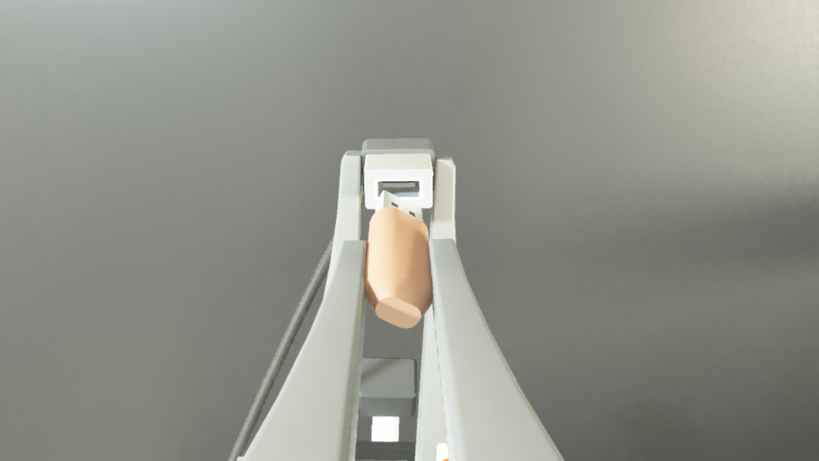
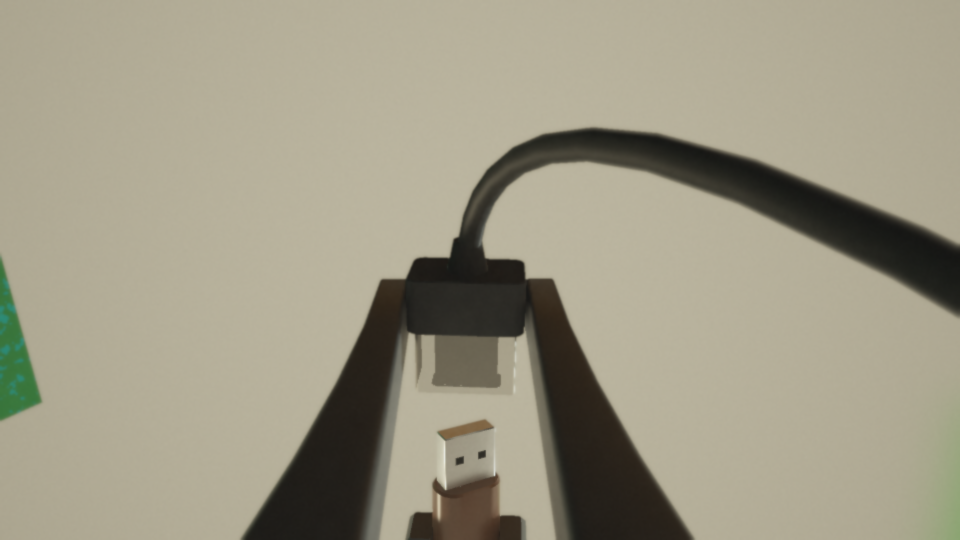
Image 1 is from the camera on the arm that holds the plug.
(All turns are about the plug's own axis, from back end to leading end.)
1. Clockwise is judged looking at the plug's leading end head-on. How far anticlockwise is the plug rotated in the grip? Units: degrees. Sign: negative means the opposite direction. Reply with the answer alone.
30
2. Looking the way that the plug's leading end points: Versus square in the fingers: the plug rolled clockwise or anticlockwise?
Clockwise
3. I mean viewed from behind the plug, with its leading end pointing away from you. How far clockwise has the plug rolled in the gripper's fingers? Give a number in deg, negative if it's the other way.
30
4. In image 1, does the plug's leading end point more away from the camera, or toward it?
Away
